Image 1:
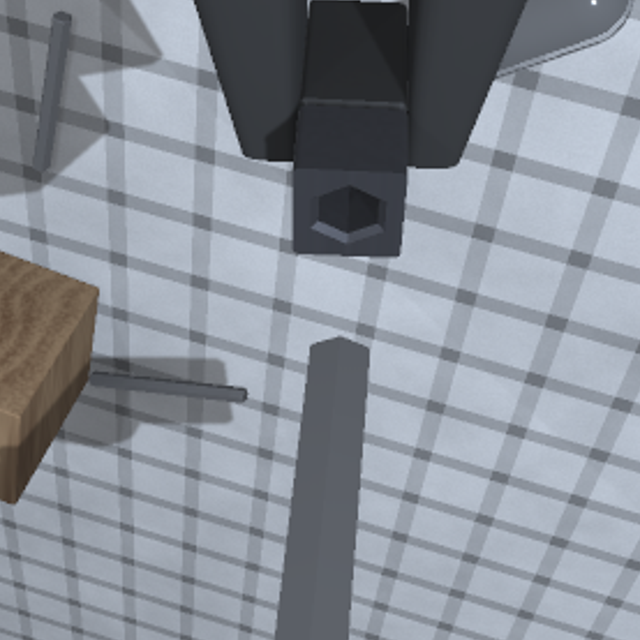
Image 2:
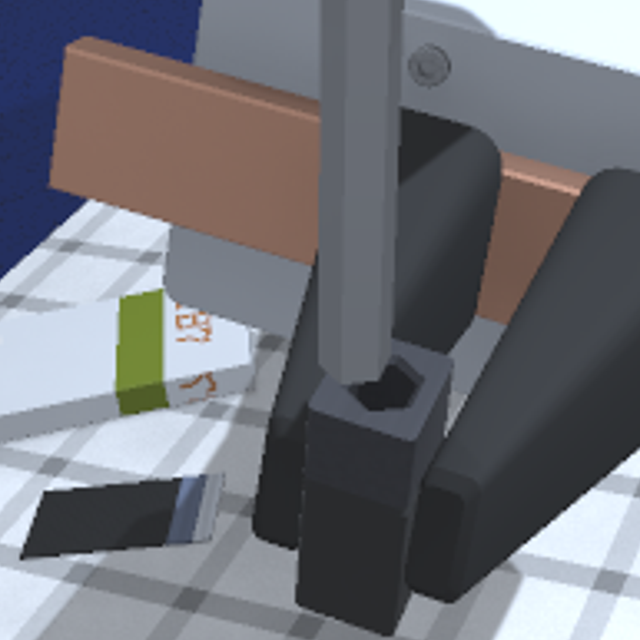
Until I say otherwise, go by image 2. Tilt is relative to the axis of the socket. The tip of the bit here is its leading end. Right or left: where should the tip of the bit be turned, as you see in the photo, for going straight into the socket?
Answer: left
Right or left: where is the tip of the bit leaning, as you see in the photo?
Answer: right
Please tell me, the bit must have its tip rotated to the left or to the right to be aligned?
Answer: To the left.
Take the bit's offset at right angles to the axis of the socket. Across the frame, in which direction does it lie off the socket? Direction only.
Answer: left
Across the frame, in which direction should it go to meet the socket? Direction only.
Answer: right
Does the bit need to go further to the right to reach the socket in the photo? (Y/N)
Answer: Y
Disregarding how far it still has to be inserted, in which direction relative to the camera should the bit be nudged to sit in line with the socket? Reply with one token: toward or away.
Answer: away
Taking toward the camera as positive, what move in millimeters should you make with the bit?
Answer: -7.0 mm
